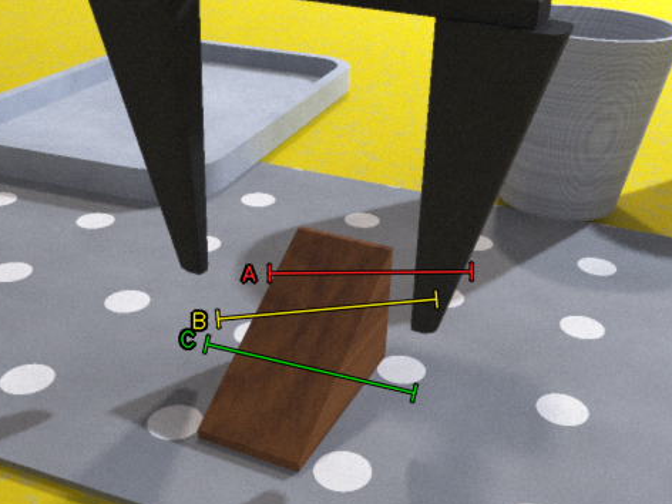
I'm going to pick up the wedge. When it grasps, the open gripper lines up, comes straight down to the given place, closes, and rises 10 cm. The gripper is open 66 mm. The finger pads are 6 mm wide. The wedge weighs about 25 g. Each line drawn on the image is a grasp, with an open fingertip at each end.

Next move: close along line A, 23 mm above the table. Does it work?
No
